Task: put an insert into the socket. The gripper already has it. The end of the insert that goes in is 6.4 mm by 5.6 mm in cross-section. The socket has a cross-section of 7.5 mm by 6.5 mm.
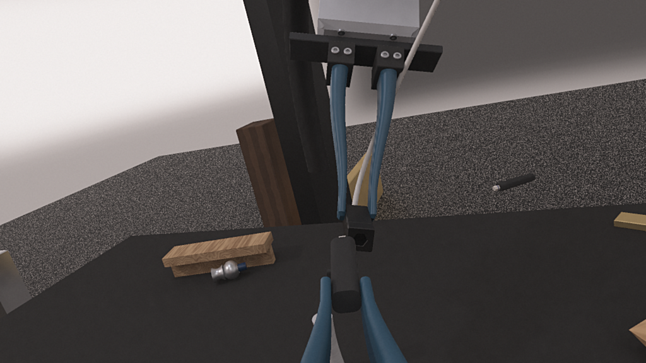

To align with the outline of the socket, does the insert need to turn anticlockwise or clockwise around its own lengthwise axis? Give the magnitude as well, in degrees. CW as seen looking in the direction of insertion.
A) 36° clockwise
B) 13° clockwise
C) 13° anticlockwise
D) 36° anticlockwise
B
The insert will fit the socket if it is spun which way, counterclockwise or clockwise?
clockwise
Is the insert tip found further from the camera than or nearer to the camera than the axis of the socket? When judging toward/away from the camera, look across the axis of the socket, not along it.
nearer
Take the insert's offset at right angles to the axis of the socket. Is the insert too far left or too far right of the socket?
left
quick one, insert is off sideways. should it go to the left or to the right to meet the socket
to the right
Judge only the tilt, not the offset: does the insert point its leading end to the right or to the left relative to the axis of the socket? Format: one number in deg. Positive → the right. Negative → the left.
1
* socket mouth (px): (360, 239)
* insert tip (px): (342, 241)
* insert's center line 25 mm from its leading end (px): (344, 263)
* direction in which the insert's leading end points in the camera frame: [0.02, -0.25, 0.97]
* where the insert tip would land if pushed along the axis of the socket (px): (342, 238)
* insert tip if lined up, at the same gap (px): (360, 242)
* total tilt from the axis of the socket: 1°
